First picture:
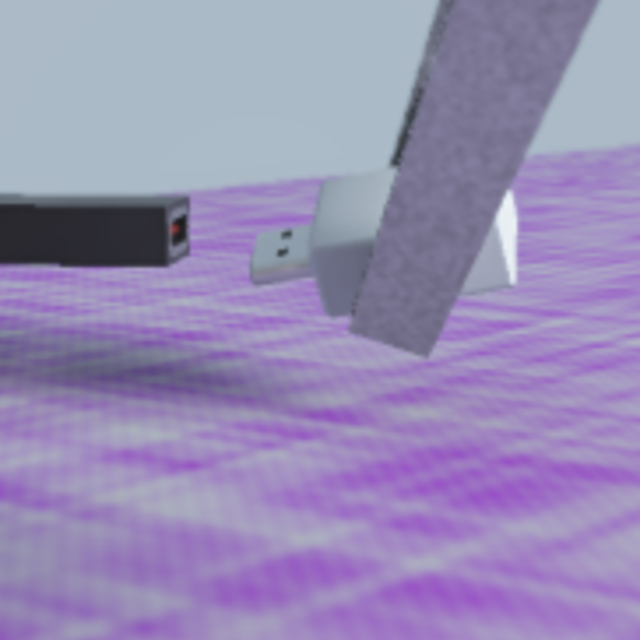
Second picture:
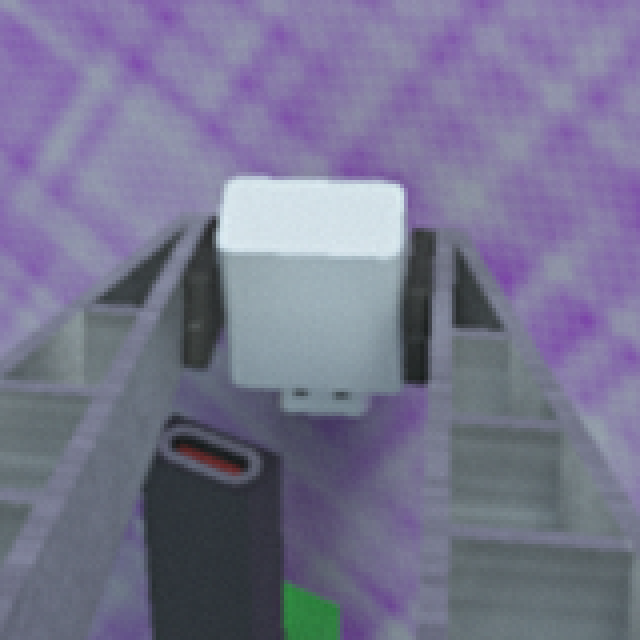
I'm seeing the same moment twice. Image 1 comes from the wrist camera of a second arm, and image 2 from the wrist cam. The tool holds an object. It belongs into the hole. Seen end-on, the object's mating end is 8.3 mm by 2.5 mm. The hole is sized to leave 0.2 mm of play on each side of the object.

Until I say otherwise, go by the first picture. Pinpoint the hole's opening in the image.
(178, 230)
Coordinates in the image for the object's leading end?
(255, 259)
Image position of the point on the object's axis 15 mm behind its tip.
(403, 234)
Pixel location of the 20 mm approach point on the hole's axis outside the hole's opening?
(366, 233)
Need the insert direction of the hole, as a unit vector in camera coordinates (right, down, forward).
[-0.99, -0.01, 0.17]
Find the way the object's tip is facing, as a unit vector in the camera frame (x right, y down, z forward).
[-0.96, 0.17, 0.24]
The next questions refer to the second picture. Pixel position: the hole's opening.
(209, 454)
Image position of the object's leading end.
(324, 404)
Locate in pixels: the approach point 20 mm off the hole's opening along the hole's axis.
(201, 290)
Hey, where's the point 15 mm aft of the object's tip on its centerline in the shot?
(316, 297)
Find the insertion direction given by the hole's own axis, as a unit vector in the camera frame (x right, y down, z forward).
[0.03, 0.87, 0.48]
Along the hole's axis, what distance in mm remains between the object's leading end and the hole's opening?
10 mm
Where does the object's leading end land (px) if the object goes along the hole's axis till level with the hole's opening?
(324, 486)
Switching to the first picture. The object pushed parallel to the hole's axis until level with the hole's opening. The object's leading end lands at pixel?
(154, 258)
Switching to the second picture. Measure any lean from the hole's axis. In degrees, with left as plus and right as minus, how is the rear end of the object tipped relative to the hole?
+3°
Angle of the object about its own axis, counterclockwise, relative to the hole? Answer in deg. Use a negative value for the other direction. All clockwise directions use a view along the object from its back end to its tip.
23
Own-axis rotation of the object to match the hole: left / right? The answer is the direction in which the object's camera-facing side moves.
left
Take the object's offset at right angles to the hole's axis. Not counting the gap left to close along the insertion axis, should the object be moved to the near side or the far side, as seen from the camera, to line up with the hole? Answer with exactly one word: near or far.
far
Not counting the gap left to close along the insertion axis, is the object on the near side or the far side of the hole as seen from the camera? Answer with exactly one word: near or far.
near
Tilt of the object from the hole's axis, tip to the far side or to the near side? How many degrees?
11° to the far side
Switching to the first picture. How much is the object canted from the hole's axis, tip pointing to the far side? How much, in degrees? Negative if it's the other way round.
4
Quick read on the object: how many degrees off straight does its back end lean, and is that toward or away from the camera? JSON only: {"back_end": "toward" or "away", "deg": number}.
{"back_end": "toward", "deg": 4}
